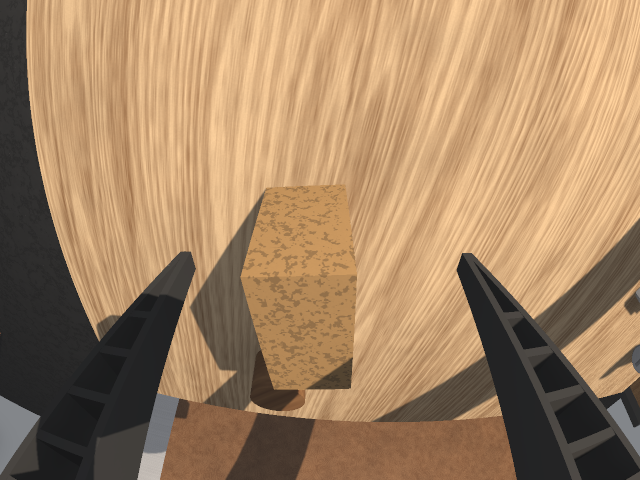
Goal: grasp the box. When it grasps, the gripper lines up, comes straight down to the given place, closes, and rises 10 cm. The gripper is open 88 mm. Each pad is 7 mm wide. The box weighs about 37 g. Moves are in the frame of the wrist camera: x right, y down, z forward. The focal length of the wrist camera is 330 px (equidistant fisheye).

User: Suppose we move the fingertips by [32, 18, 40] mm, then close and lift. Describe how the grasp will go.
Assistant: A finger hits the box on the way in.

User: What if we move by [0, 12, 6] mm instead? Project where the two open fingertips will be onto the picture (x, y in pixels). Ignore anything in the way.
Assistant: [201, 294] and [450, 295]
